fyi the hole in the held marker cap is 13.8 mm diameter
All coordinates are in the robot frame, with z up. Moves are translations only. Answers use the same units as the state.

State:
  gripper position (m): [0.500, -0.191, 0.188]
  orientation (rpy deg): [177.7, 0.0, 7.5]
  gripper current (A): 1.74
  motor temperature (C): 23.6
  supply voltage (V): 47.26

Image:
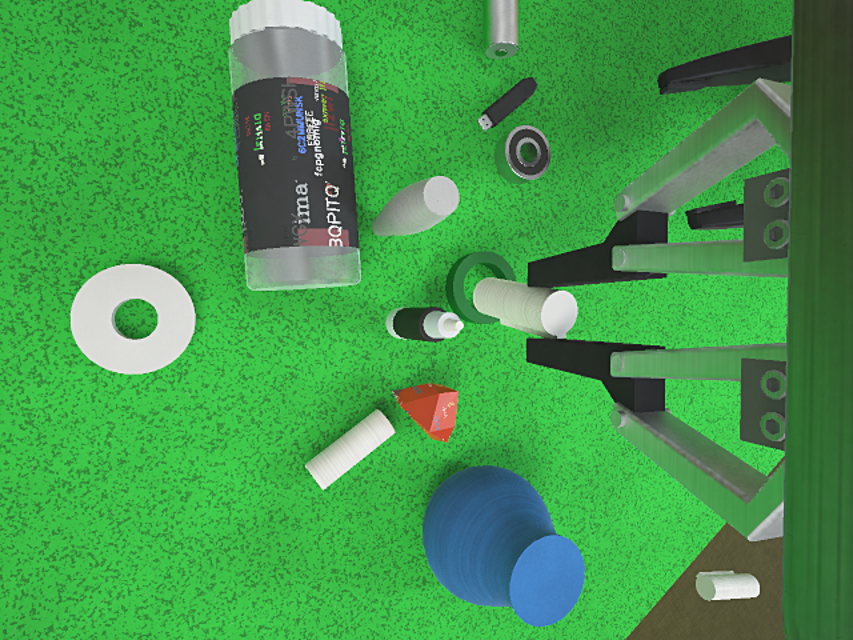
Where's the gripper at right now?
[0.500, -0.191, 0.188]
